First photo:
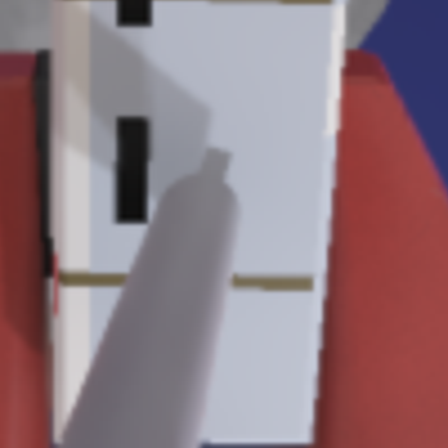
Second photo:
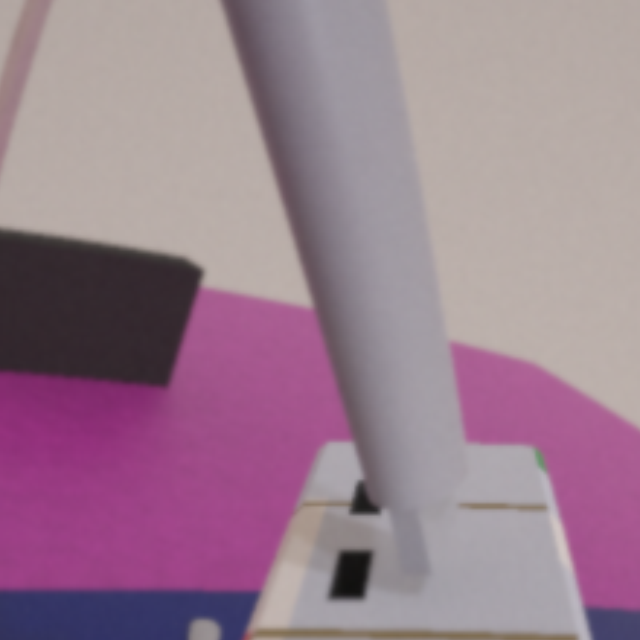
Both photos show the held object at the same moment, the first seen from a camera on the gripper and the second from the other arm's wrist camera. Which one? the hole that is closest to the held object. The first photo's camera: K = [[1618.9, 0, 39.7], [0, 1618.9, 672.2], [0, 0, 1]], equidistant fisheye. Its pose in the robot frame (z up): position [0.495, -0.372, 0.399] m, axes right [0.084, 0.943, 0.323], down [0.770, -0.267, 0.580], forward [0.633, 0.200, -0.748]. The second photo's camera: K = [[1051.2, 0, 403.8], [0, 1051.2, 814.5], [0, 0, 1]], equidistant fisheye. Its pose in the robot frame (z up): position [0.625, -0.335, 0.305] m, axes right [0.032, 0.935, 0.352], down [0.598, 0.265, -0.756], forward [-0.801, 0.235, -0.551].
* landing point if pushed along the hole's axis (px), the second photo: (432,578)
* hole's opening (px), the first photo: (132,171)
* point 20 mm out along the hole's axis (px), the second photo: (346,324)
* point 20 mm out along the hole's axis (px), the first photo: (136,265)
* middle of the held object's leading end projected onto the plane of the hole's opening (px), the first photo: (204,179)
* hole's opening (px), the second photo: (351,573)
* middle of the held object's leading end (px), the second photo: (433,544)
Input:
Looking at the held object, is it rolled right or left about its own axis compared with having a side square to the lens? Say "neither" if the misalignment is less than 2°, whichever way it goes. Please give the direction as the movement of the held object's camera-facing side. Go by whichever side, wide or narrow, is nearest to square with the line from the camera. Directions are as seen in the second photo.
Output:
left
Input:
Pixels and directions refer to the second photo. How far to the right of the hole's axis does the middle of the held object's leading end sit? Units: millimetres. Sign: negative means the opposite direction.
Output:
6.4
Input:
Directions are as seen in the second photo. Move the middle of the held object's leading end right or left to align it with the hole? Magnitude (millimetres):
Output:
6.4 mm left
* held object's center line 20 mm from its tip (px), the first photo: (169,315)
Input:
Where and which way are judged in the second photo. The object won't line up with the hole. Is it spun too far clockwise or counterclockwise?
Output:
It's spun 13° too far clockwise.
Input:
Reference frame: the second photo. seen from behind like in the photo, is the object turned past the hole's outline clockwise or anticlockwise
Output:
clockwise
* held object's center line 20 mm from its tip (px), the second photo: (378,299)
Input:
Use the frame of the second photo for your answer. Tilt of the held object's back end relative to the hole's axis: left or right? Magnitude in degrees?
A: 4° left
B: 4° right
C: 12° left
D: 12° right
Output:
C
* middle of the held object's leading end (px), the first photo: (206,191)
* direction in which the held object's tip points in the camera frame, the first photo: [0.22, -0.71, 0.67]
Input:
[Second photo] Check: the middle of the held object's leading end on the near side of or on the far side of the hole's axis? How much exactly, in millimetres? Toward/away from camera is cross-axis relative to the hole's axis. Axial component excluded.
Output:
1.0 mm to the near side
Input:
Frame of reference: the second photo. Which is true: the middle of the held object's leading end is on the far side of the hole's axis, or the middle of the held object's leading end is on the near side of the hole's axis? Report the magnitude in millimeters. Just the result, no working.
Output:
1.0 mm to the near side
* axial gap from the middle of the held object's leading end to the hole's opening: 2.9 mm
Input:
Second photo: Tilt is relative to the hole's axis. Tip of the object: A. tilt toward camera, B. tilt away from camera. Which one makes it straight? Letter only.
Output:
A
